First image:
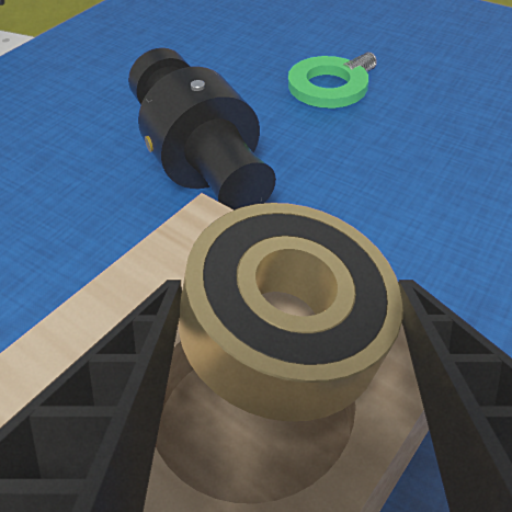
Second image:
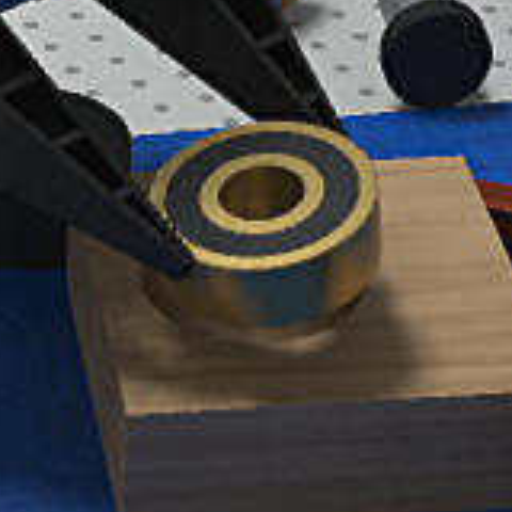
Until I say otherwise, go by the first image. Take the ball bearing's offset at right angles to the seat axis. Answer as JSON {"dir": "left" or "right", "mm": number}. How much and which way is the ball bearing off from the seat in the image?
{"dir": "right", "mm": 6}
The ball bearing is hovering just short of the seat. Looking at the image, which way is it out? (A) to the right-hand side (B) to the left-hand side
A
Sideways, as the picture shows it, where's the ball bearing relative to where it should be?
Too far right
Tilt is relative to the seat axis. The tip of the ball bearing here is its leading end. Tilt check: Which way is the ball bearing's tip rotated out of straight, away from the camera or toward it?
The tip is rotated 2° away from the camera.
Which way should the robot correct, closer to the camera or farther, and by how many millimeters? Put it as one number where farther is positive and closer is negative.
-9 mm
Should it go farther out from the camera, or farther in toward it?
Farther in toward the camera, 9 mm.
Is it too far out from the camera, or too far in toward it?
Too far out from the camera, 9 mm.
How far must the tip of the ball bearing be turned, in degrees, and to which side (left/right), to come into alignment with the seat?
12 degrees, right
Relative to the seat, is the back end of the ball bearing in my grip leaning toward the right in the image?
Yes
